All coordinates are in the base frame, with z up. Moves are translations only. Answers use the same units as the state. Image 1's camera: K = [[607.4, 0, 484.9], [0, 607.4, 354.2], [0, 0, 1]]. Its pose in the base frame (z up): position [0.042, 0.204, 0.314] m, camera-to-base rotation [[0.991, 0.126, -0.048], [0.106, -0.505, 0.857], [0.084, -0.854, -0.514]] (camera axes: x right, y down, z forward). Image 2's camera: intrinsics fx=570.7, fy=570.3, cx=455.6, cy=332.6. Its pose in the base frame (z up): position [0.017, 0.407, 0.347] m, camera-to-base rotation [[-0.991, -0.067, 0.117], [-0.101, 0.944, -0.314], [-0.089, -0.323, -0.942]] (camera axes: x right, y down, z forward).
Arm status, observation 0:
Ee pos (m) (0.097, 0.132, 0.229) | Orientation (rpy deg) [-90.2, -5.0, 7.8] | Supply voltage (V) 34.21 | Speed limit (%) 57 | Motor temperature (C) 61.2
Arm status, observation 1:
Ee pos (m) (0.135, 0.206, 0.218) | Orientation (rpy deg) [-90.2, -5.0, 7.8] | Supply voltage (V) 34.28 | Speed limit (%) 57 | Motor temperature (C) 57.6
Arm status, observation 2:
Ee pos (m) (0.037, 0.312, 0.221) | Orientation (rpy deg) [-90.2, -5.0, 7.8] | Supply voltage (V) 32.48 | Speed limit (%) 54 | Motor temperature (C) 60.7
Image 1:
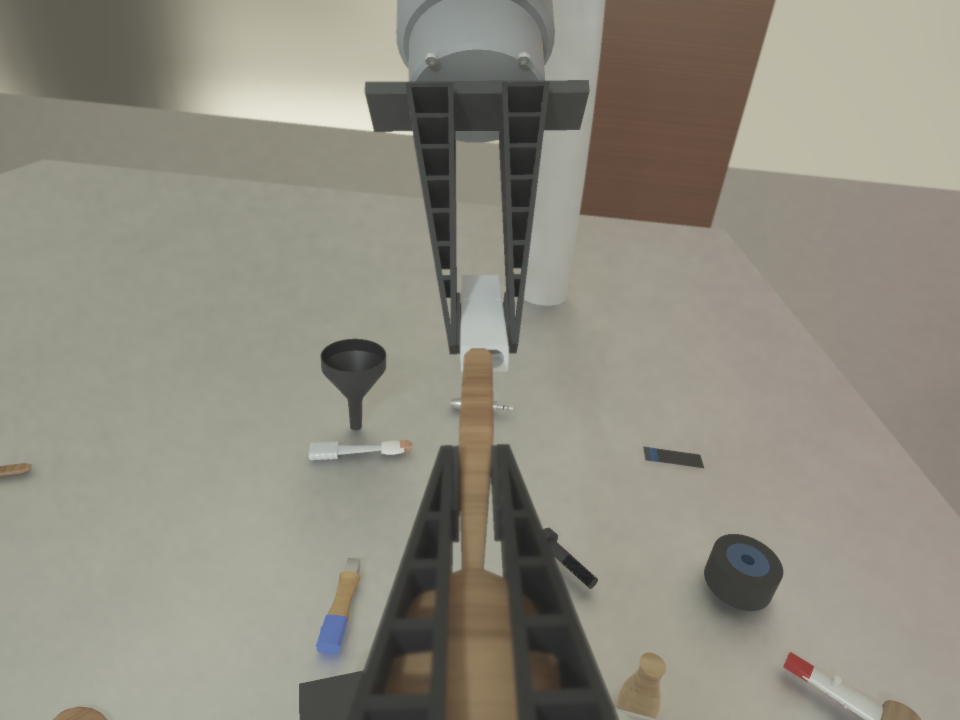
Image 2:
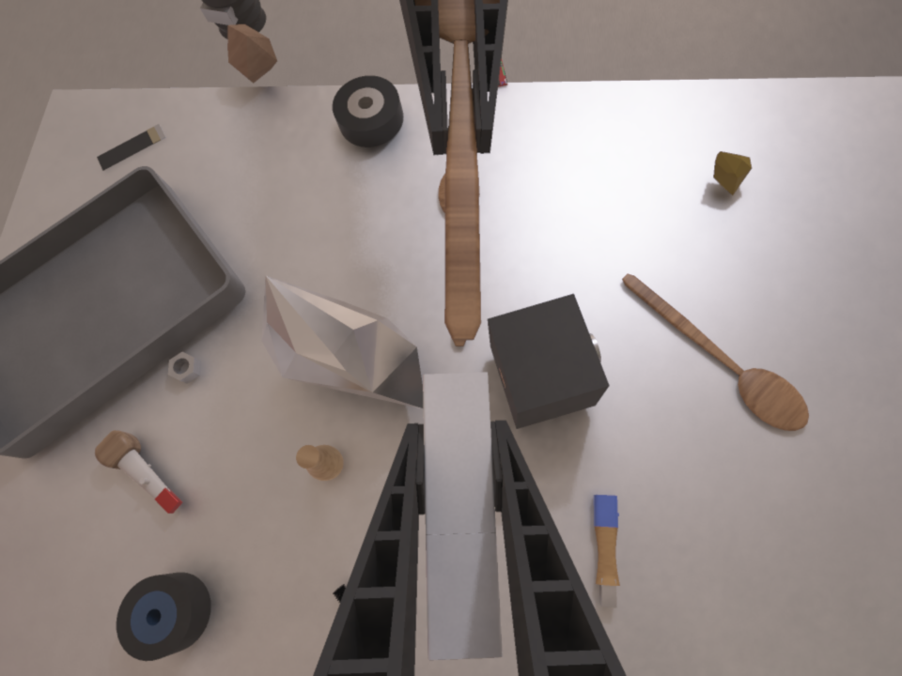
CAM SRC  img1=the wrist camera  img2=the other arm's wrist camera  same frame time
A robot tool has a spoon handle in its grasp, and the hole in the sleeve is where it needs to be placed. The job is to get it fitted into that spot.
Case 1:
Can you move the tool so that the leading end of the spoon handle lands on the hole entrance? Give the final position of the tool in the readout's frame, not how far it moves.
(0.039, 0.320, 0.214)
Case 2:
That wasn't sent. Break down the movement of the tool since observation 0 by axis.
(-0.060, 0.180, -0.008)
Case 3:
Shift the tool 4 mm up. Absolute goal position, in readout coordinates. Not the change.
(0.037, 0.312, 0.225)
